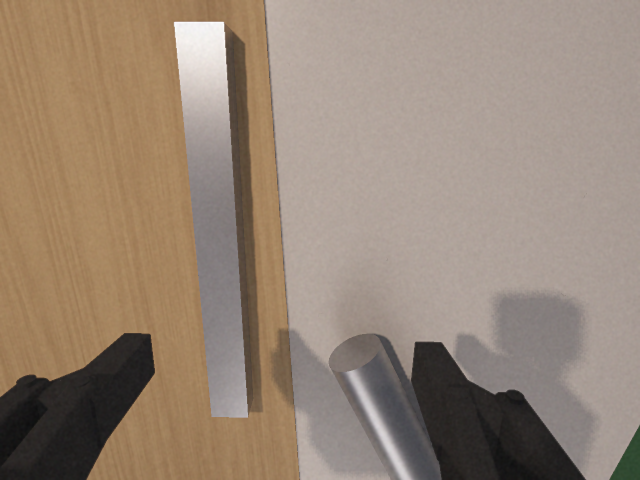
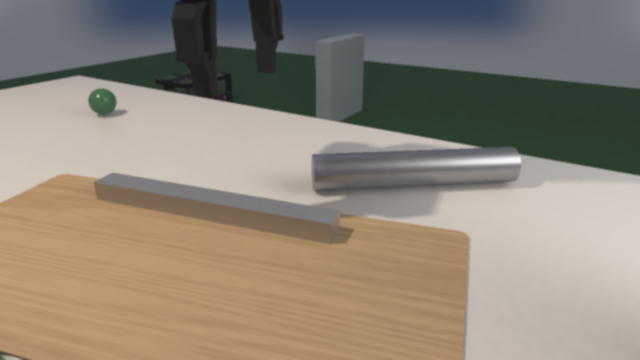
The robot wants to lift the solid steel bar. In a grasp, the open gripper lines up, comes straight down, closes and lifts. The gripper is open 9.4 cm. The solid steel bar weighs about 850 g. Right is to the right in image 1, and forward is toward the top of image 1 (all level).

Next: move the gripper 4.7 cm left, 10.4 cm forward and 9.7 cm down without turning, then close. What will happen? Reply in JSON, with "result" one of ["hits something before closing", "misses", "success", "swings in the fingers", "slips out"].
{"result": "swings in the fingers"}
